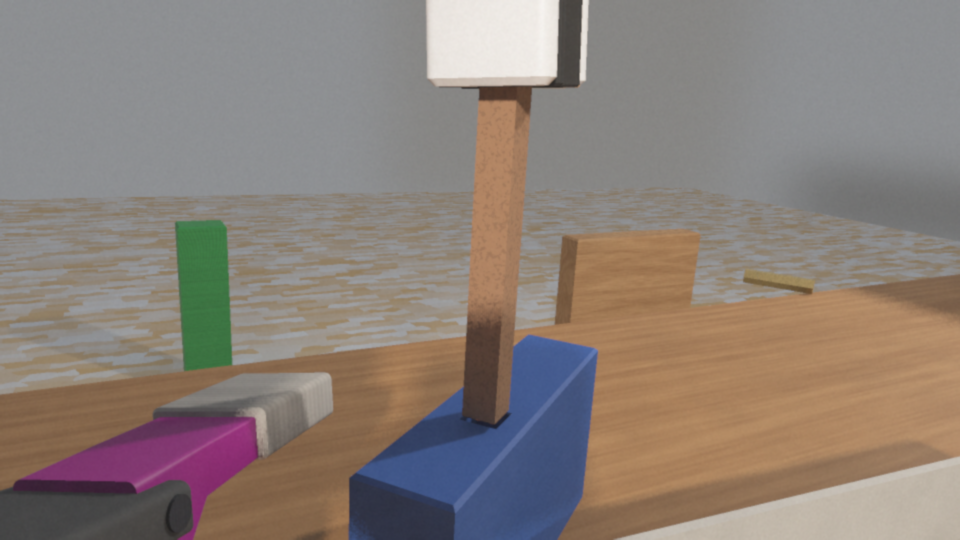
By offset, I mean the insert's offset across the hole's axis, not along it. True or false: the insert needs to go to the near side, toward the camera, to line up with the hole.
False
